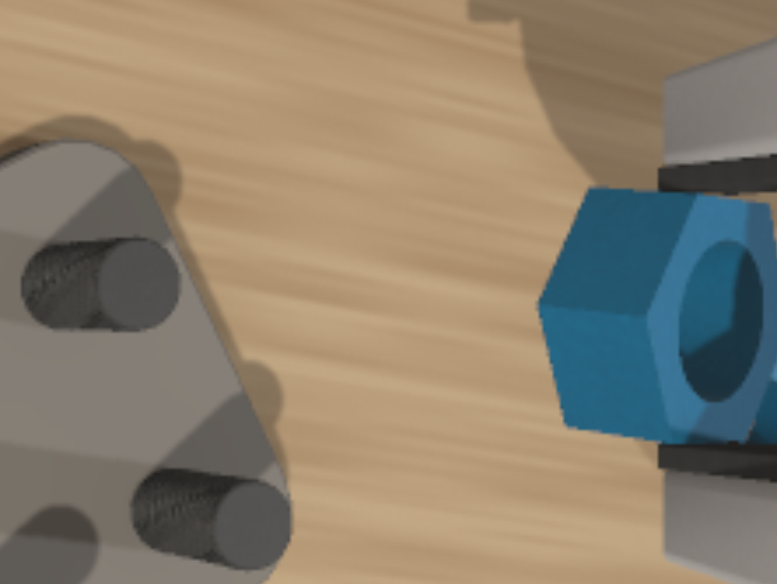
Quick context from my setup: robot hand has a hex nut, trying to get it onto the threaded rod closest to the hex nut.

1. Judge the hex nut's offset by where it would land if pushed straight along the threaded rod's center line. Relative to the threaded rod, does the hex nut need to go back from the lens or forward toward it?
Back from the lens, 2.4 mm.
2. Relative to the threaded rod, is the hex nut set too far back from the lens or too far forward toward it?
Too far forward toward the lens, 2.4 mm.
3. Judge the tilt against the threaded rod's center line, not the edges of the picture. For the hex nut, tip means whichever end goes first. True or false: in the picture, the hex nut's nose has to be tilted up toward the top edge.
False
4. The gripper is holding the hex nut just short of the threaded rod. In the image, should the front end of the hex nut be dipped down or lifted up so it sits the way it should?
down
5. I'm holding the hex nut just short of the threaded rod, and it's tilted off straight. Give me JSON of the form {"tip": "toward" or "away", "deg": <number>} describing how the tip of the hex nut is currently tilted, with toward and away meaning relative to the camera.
{"tip": "toward", "deg": 20}
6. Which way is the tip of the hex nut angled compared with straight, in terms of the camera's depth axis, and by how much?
Toward the camera, 20°
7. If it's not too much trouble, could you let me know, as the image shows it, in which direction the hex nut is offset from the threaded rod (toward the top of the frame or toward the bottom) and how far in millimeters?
Toward the bottom of the frame, 2.8 mm
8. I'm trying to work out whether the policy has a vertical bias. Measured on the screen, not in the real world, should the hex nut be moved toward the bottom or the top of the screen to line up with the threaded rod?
Top
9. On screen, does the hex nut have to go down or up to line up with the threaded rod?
Up
